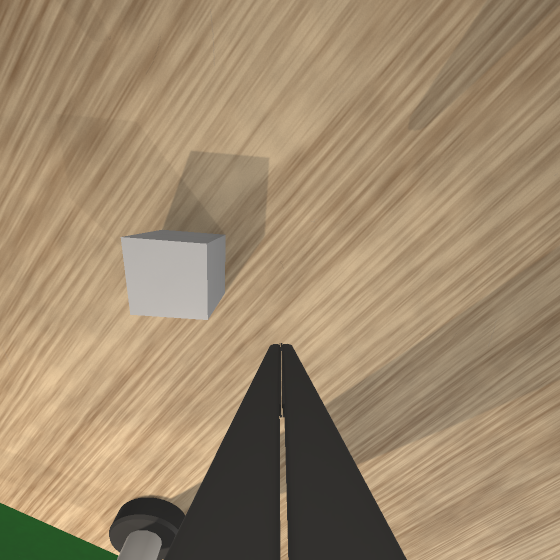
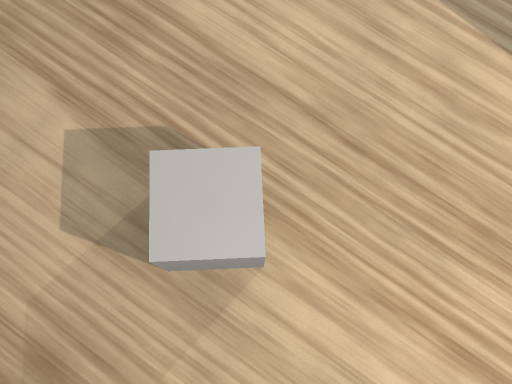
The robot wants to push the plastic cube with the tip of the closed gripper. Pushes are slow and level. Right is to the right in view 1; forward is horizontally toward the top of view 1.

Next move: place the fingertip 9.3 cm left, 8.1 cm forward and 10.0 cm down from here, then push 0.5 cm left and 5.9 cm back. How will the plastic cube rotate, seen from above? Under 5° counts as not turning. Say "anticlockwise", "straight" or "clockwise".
anticlockwise
